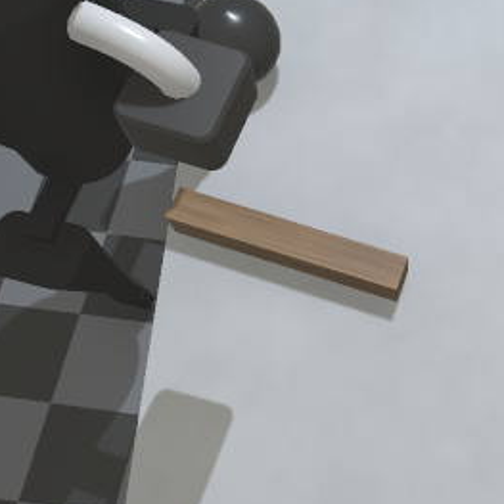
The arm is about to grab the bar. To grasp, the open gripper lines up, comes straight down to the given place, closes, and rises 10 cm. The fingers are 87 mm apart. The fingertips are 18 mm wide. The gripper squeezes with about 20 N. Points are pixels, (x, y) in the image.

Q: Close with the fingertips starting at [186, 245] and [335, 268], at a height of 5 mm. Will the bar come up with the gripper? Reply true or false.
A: false
